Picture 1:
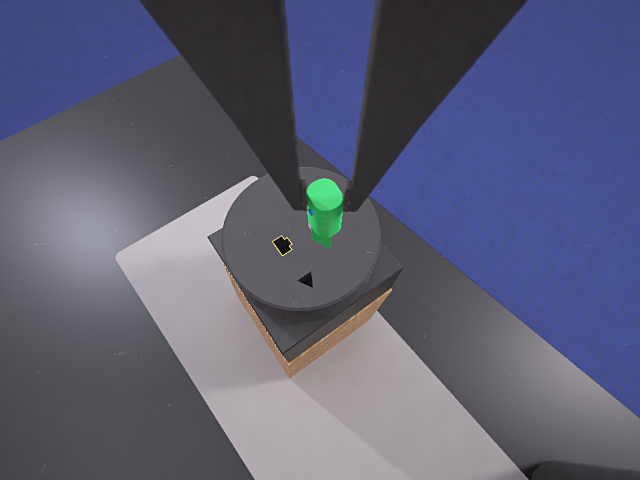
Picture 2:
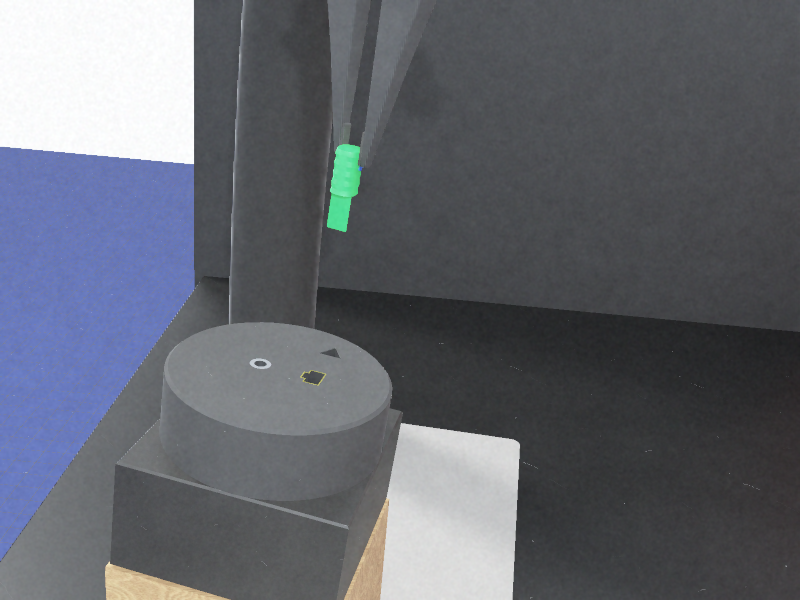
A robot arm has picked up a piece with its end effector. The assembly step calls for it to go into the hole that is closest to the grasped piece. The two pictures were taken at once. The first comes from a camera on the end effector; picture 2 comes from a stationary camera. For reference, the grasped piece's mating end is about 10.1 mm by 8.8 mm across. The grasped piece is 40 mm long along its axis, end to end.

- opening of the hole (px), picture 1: (307, 279)
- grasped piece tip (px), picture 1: (324, 239)
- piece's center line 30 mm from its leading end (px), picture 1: (324, 207)
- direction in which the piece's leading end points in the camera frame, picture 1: [0.00, 0.41, 0.91]
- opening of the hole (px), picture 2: (331, 353)
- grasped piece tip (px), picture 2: (338, 228)
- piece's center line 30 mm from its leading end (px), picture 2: (347, 168)
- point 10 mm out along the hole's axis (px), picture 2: (334, 335)
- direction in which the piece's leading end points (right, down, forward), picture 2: [-0.17, 0.91, 0.39]
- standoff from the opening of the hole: 63.3 mm
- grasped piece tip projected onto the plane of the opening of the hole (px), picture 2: (321, 344)
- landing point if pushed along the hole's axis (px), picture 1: (322, 281)
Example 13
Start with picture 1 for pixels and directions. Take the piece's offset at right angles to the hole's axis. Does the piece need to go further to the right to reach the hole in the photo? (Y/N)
N
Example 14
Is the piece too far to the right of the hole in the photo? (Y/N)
Y
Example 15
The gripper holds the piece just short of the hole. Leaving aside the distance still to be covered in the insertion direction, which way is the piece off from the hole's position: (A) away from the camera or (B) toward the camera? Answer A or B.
B
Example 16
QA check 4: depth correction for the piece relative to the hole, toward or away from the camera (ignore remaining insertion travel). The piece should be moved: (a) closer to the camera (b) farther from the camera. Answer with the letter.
b
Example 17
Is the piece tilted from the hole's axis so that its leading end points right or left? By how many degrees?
right, 0.2 deg
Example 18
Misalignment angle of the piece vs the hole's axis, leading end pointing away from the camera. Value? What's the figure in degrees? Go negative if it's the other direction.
0.1
